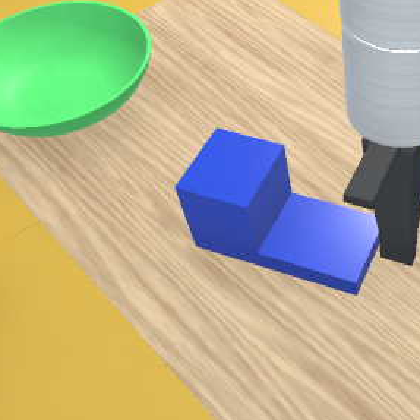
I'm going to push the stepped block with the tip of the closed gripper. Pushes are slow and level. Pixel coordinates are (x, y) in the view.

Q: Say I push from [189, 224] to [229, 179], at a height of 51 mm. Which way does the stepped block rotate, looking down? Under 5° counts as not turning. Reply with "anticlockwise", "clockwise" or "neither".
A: clockwise
